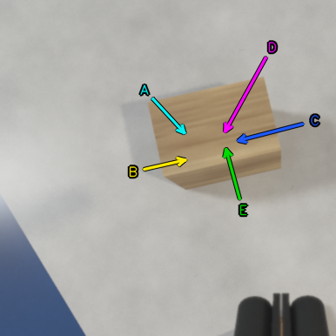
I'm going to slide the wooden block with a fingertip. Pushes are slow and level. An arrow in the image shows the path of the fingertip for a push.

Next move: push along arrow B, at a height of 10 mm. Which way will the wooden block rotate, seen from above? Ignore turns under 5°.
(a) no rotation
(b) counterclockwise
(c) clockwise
a
